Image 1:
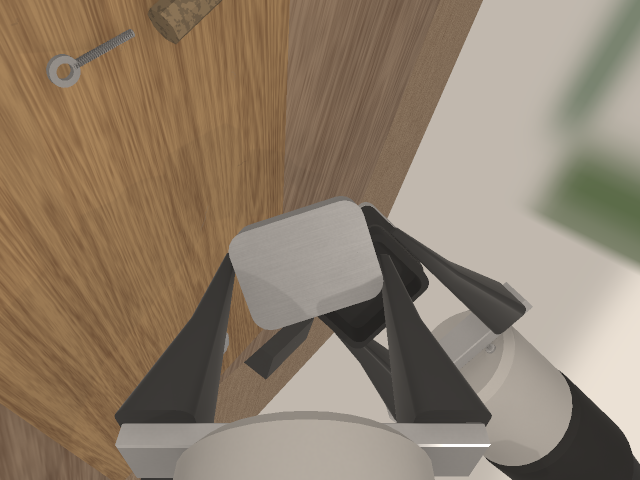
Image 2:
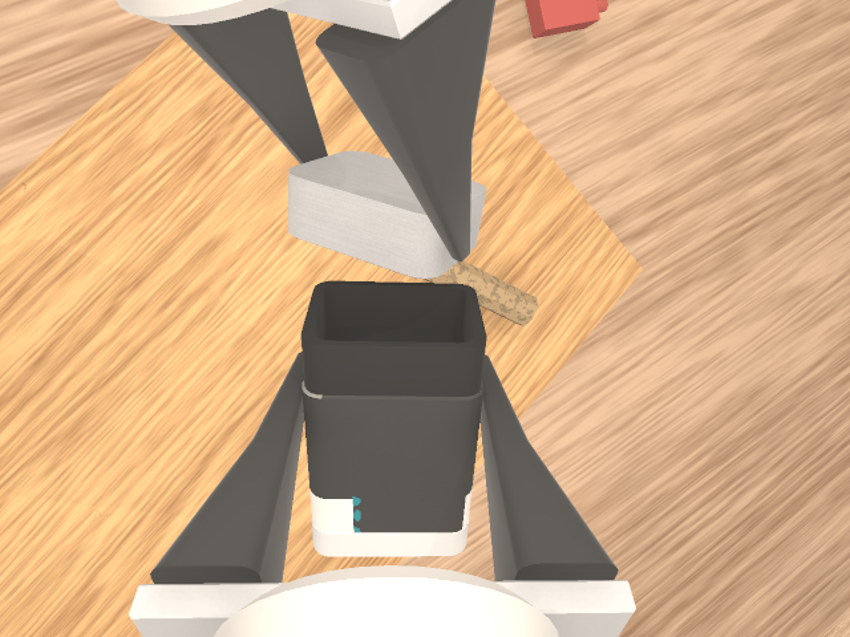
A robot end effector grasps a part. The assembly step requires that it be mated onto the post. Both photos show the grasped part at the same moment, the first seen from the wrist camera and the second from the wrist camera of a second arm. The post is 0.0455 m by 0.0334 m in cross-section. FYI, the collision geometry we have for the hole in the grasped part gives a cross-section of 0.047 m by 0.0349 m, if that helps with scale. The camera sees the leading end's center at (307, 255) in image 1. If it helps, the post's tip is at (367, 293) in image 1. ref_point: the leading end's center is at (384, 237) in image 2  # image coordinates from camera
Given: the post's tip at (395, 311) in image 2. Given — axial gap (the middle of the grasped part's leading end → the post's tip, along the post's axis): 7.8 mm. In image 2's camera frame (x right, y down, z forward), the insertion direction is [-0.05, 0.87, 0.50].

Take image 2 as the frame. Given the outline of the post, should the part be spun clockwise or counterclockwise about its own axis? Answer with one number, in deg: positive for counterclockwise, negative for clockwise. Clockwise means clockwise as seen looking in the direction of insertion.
28
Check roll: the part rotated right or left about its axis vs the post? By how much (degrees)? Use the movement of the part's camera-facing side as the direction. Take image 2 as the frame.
28° left
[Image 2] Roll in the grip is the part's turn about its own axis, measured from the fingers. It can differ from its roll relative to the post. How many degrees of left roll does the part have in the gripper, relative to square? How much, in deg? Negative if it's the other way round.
-19
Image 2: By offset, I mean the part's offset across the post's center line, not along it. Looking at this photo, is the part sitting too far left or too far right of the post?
It's sitting too far left.
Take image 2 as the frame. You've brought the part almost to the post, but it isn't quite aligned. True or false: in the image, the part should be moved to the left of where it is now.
False
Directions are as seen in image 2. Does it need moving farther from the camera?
No.
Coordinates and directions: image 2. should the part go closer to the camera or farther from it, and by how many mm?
closer to the camera, 31.2 mm
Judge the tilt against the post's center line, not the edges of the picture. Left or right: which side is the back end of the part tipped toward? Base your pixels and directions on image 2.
Right
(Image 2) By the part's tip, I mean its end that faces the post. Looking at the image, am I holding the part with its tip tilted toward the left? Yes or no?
Yes
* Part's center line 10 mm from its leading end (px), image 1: (307, 261)
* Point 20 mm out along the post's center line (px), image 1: (371, 312)
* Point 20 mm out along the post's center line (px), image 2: (396, 240)
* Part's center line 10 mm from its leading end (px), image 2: (387, 205)
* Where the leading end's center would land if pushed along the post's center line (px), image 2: (384, 260)
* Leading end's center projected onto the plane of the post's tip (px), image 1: (308, 250)
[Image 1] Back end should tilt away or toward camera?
away
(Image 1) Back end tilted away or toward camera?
toward
